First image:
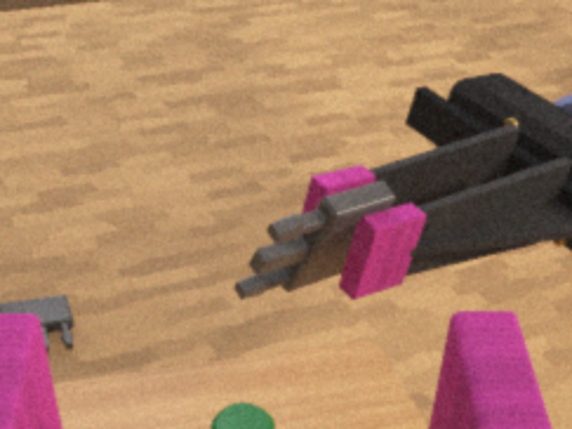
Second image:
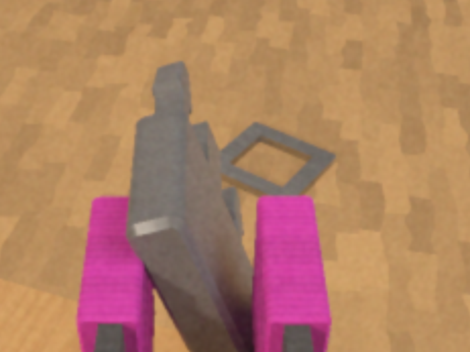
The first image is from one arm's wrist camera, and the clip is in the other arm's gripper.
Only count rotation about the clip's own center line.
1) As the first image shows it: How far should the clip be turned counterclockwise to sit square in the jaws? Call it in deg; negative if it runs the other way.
18
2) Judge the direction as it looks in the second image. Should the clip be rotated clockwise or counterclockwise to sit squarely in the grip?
Clockwise
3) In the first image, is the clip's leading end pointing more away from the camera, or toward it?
Toward
